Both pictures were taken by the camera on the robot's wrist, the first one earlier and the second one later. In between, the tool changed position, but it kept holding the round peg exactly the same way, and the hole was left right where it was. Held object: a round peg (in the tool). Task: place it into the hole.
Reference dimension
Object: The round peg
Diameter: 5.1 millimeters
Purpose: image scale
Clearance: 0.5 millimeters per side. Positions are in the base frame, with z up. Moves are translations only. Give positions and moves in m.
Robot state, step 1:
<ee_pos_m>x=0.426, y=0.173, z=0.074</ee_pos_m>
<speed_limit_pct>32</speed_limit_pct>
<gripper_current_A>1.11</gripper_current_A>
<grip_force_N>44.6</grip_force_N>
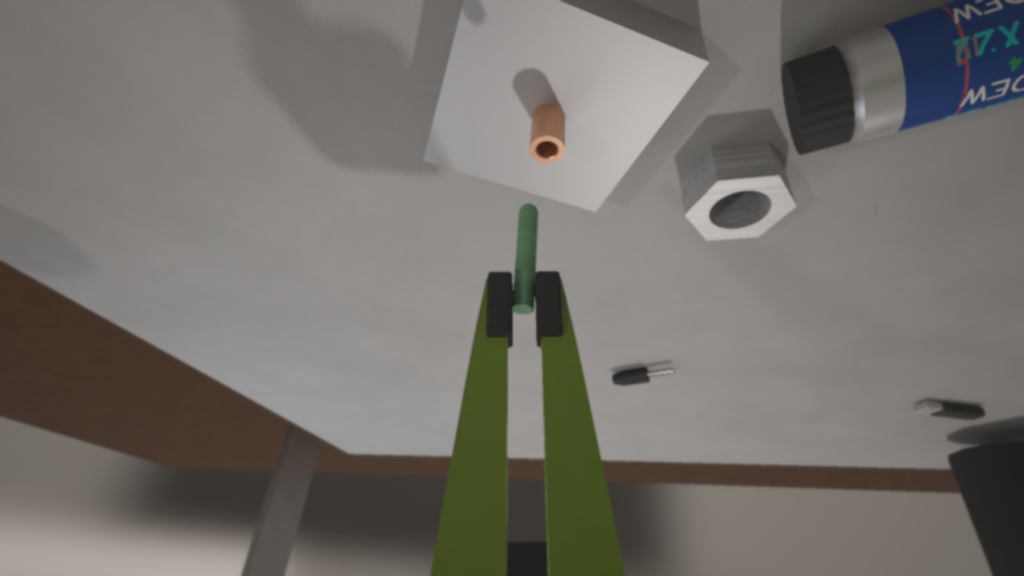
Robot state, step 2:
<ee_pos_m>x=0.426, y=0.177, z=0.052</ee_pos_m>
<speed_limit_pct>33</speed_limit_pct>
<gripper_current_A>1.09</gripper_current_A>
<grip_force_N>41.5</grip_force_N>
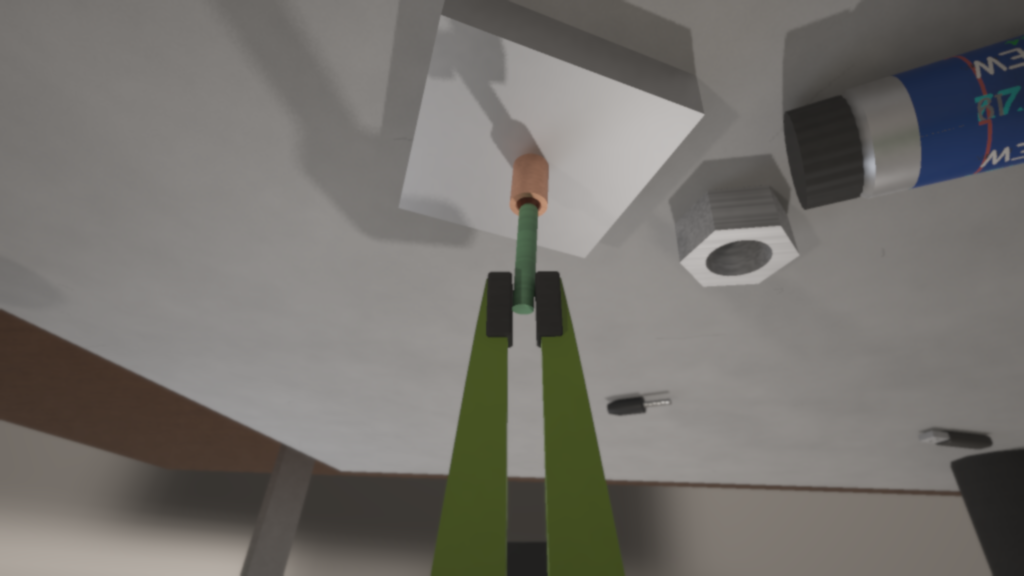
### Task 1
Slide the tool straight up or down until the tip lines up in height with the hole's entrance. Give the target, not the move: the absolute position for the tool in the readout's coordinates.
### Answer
x=0.426, y=0.177, z=0.052
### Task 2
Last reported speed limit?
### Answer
33%
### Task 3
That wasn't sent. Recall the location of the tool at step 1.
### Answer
x=0.426, y=0.173, z=0.074
